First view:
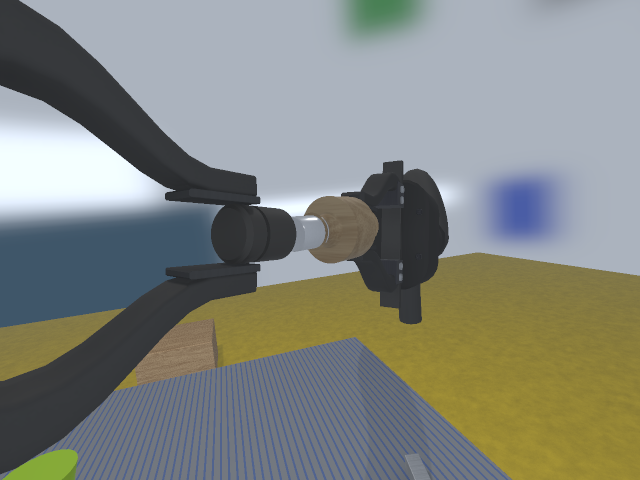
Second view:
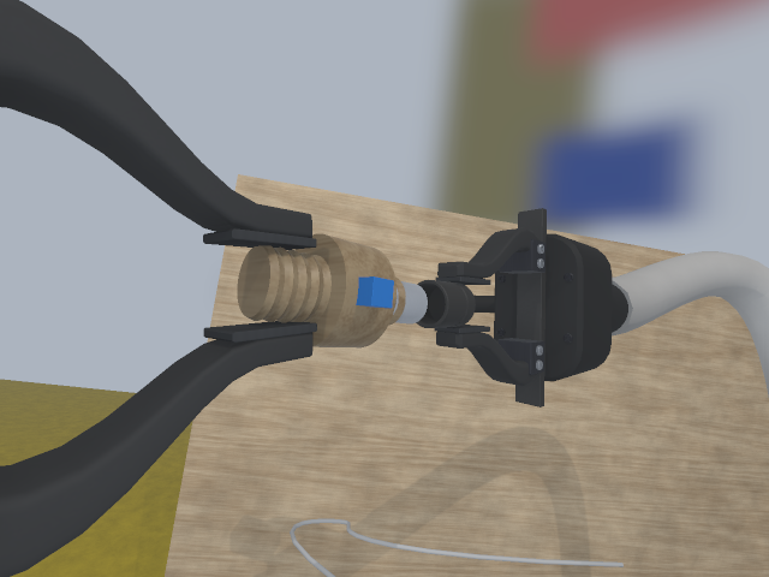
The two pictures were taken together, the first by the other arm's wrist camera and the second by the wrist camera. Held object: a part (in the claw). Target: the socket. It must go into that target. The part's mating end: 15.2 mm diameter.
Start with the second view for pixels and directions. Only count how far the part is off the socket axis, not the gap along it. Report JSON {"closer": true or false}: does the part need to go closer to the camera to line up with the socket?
{"closer": false}
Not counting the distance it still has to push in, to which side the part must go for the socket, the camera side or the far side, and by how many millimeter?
To the far side, 2.1 mm.
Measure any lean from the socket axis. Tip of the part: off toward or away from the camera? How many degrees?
Toward, 4°
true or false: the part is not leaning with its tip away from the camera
true
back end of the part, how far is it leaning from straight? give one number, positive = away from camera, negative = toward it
+4°
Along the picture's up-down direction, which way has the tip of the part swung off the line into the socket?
Downward
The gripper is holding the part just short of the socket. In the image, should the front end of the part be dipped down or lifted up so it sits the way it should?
up
